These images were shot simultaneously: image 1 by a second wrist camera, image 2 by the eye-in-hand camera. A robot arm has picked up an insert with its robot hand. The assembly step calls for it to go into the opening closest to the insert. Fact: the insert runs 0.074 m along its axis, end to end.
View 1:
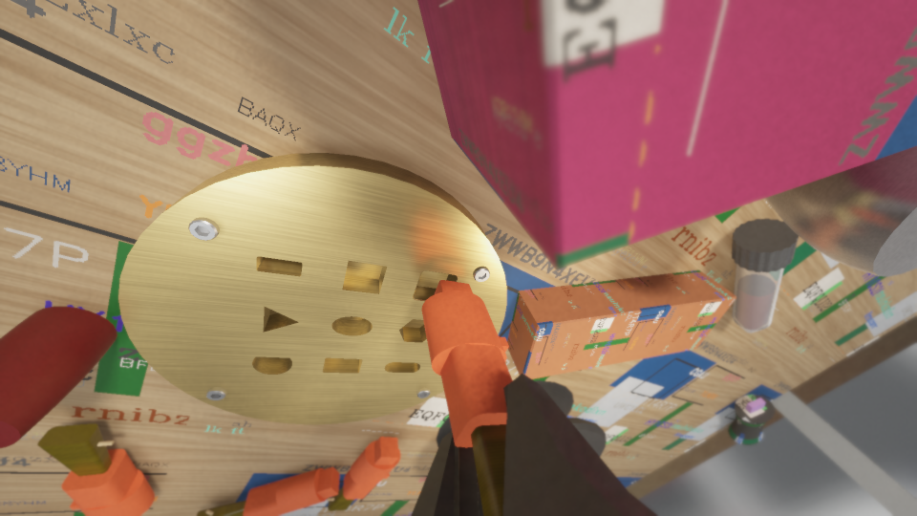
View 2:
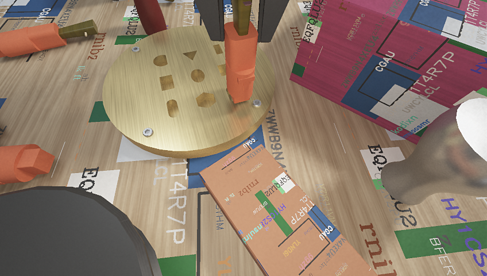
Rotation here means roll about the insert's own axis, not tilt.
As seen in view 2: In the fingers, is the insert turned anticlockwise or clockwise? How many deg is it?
20° anticlockwise
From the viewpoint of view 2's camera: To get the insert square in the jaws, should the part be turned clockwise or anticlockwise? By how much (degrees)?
20° clockwise
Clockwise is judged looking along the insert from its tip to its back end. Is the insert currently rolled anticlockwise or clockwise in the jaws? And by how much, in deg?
20° clockwise
